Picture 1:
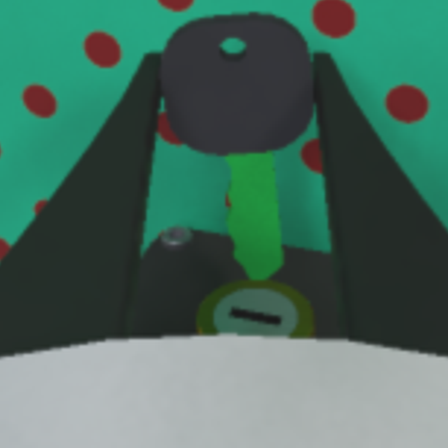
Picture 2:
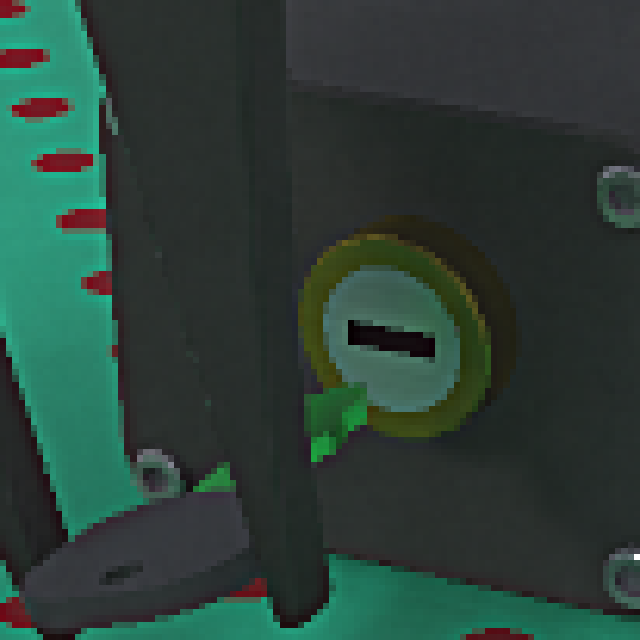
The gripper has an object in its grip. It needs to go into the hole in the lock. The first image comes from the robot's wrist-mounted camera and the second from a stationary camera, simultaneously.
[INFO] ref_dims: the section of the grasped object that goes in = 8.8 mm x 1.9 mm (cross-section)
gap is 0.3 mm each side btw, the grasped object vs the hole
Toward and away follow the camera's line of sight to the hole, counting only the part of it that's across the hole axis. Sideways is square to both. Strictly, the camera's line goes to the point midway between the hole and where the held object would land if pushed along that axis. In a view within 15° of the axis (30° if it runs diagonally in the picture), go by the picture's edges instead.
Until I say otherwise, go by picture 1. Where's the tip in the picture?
(258, 276)
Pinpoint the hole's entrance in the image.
(255, 316)
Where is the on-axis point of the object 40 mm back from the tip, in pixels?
(236, 72)
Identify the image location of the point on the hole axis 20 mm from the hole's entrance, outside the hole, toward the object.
(255, 227)
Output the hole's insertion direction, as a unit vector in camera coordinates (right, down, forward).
[0.01, 0.87, 0.50]
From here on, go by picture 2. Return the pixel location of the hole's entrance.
(391, 339)
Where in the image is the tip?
(354, 393)
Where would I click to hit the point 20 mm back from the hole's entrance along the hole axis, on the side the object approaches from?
(280, 418)
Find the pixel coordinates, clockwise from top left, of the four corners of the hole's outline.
(348, 319), (434, 335), (435, 359), (349, 343)
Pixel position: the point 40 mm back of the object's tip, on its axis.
(151, 567)
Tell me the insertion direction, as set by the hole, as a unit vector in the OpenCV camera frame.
[0.52, -0.40, 0.76]
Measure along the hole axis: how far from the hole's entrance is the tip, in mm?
7.3 mm
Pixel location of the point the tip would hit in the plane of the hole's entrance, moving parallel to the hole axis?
(393, 365)
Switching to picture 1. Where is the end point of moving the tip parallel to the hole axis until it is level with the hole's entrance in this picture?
(258, 306)
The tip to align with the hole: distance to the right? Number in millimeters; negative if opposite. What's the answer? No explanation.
-0.6
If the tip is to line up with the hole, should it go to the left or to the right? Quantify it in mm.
left, 0.6 mm
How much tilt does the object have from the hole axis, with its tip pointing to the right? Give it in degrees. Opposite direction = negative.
5
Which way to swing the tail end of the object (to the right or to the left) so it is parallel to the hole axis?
right
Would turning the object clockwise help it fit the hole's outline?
Yes.
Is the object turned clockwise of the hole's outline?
No.
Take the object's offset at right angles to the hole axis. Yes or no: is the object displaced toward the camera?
No
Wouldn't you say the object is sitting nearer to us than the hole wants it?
No
